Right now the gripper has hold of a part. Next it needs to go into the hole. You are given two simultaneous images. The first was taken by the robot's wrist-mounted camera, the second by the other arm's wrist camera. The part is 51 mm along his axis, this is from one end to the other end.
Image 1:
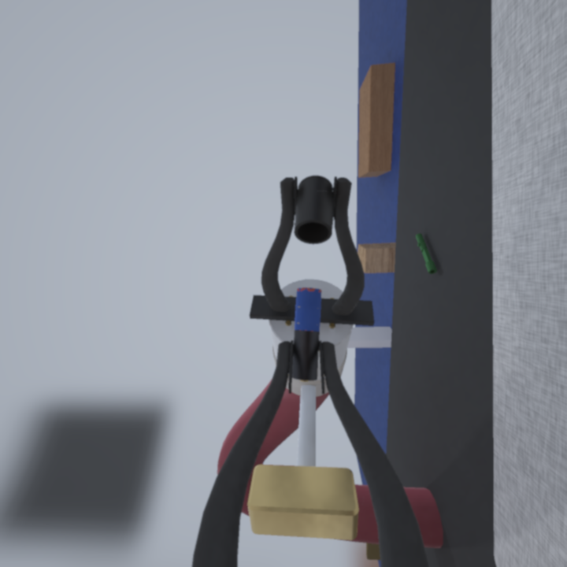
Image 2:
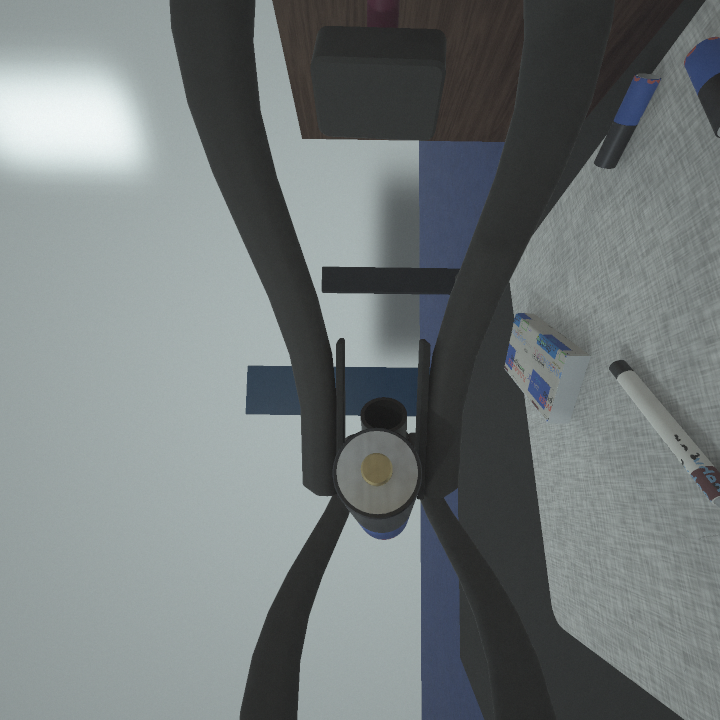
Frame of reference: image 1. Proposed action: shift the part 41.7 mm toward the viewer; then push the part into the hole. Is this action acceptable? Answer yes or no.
No. Tilt the part's rear end 20 deg toward the viewer, pivoting on its tip. Then make that move, and push it straight in.
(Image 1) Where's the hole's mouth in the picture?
(313, 232)
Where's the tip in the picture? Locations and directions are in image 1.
(309, 289)
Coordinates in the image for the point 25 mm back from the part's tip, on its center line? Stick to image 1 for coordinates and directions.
(306, 332)
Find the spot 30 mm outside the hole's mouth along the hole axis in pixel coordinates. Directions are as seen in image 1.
(310, 290)
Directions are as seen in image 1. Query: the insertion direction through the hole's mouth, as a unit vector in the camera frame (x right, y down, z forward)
[0.09, -0.88, 0.48]
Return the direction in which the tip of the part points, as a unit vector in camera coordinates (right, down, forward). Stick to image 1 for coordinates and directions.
[0.07, -0.99, 0.16]
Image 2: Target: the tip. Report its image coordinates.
(383, 511)
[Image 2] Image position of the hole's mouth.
(383, 414)
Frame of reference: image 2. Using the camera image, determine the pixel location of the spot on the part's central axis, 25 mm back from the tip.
(380, 496)
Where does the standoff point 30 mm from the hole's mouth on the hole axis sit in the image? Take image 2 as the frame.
(381, 353)
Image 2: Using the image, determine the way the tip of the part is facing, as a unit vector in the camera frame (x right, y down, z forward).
[0.08, 0.49, 0.87]
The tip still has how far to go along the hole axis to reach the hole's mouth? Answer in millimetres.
7.7 mm
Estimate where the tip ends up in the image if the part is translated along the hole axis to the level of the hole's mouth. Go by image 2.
(383, 524)
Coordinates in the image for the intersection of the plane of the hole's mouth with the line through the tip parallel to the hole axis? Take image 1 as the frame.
(309, 277)
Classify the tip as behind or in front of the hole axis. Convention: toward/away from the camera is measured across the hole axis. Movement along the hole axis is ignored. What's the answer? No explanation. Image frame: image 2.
in front
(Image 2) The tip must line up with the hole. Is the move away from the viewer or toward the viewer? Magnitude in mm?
41.7 mm away
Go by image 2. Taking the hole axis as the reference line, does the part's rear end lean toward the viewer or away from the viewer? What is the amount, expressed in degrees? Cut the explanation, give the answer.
20 deg toward
